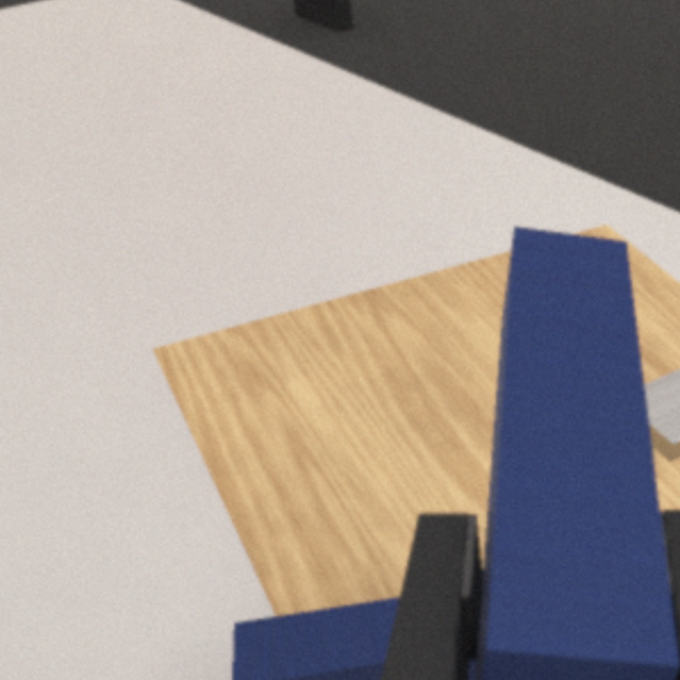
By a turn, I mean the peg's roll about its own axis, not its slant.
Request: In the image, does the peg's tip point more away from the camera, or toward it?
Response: away
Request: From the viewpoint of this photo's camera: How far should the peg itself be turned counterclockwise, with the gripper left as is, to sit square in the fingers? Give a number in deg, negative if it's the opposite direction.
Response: 9
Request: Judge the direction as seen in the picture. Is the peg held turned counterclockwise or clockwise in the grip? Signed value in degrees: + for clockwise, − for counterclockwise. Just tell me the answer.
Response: 9
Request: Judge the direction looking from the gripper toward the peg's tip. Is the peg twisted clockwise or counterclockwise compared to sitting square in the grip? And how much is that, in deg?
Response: clockwise, 9 deg
